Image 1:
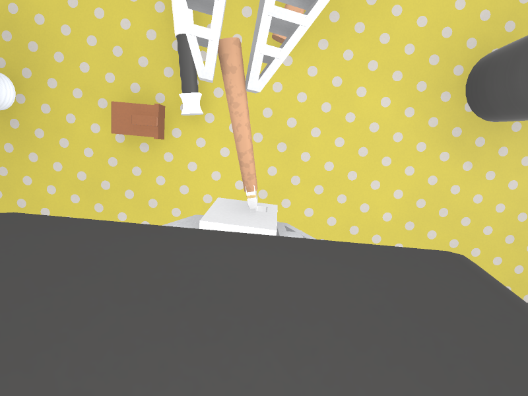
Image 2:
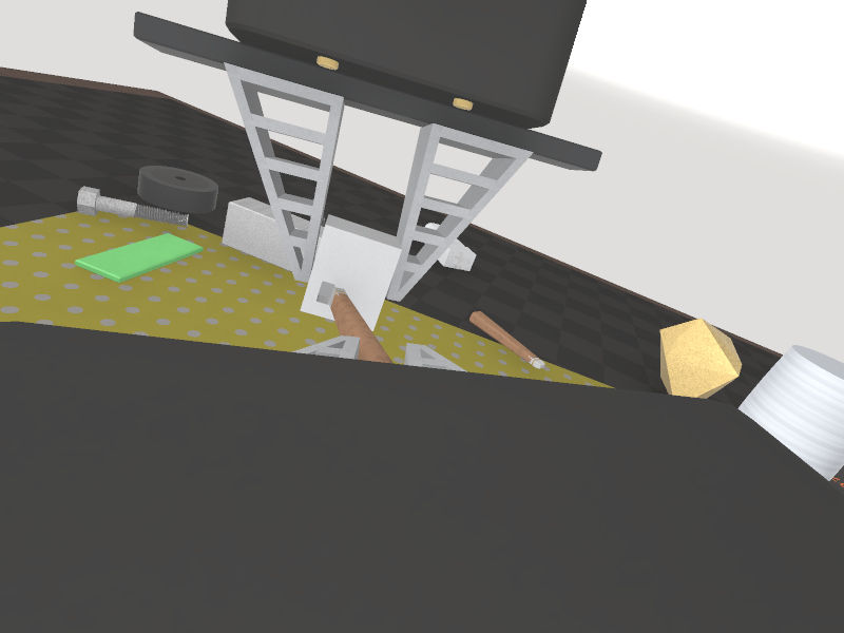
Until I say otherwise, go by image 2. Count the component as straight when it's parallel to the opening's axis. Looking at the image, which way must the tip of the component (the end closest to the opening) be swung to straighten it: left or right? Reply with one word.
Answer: right
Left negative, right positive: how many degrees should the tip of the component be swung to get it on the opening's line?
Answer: 14°
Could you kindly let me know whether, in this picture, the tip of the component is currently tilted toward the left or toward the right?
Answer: The tip is tilted toward the left.
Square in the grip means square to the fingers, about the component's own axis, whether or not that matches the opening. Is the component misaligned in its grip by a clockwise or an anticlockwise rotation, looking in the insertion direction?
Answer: Clockwise
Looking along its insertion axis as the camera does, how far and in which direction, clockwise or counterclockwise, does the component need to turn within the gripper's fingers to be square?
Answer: It needs to turn 12° counterclockwise in the fingers.
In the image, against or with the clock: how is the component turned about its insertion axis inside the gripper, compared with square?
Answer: with the clock
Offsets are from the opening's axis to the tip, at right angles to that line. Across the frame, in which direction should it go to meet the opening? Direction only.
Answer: left
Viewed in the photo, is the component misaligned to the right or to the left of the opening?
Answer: Right
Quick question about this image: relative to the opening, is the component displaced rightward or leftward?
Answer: It's displaced rightward.
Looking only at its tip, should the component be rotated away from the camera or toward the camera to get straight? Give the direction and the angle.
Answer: Away from the camera, 2°
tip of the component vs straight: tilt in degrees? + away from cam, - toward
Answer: -2°
